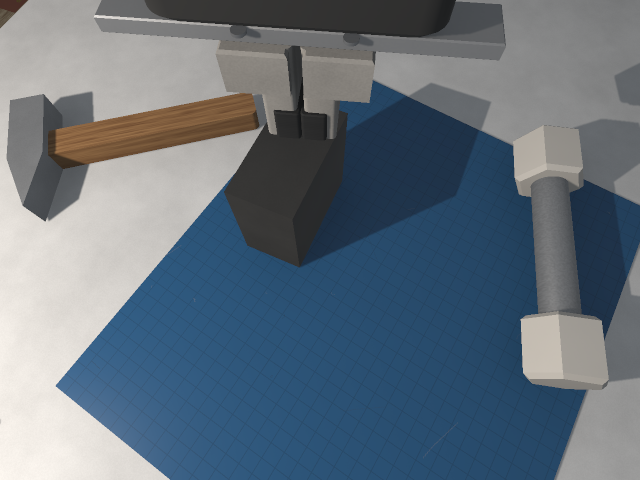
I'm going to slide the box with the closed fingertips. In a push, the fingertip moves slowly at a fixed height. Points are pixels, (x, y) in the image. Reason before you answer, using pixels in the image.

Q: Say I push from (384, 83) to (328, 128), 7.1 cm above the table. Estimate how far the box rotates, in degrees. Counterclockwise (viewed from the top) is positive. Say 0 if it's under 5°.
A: Center of mass: (293, 185)
The line of the push goes through the center of mass.
That leaves almost no lever to turn it.
Answer: 0
